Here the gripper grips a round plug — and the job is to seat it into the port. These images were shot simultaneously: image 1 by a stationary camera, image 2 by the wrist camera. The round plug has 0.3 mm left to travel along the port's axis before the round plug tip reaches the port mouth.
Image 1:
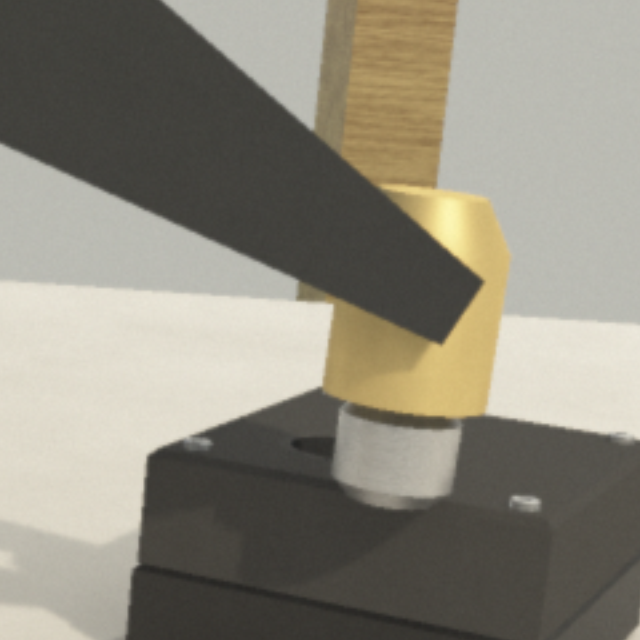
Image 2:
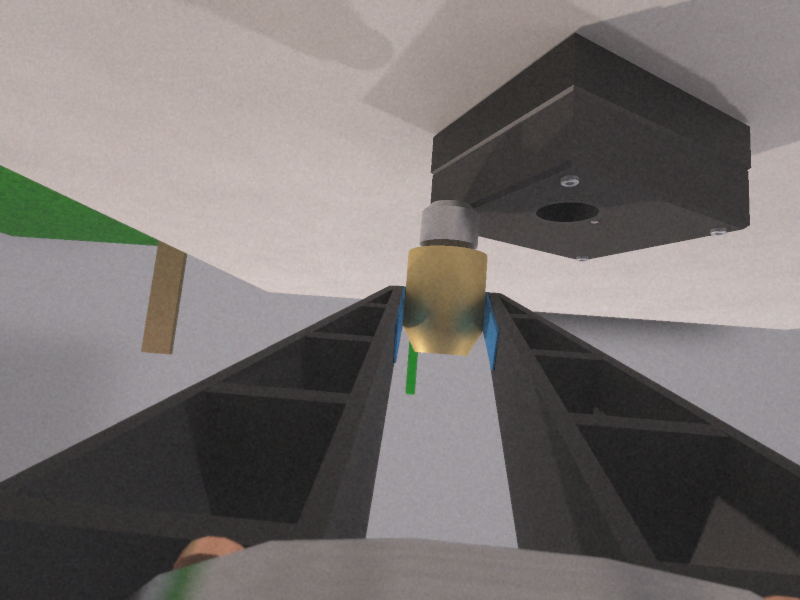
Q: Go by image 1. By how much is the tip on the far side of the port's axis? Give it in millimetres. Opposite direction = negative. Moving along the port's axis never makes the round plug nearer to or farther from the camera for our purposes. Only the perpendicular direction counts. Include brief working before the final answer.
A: Image 1: tip at (388, 498), port at (346, 449)
Image 2: tip at (451, 206), port at (566, 212)
Let g be the gap along the axis, d the offset away from image 1's camera, and s the offset to the right in image 1
s ≈ 6.8 mm
In image 1 it looks -6.1 mm out along the axis: 0.98 g + 0.2 d = -6.1
In image 2 it looks -31.1 mm across the axis (right is positive): 0.88 d - 0.48 s = -31.1
Solving: g = 0.2 mm, d = -31.6 mm
Final answer: -31.6
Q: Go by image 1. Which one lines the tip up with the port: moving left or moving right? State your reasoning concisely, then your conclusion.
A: Tip at (388, 498), port at (346, 449)
Gap along the axis ≈ 0.3 mm
Pushed straight in, it lands at (388, 501)
Its miss has a component of 47.7 px right
Scale that way ≈ 7.07 px/mm
Offset = 47.7 / 7.07 = 6.7 mm
Final answer: left
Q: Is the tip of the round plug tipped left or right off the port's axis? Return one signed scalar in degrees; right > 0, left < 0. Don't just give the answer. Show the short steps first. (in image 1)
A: Tip at (388, 498)
30 mm back along its center line: (421, 280)
If it were straight, that would be at (413, 280)
The difference has a component of 7.6 px right
At about 7.64 px/mm, that's 7.6 / 7.64 = 1.0 mm
Its back end leans asin(1.0 / 30) = 2° that way, so its tip points left
Final answer: -2
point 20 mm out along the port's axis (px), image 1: (360, 318)
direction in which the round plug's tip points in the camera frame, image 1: [-0.11, 0.97, 0.21]
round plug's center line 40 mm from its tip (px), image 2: (441, 347)
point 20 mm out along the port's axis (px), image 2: (564, 282)
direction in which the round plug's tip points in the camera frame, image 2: [0.08, -0.99, 0.11]
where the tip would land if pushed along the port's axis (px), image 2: (451, 205)
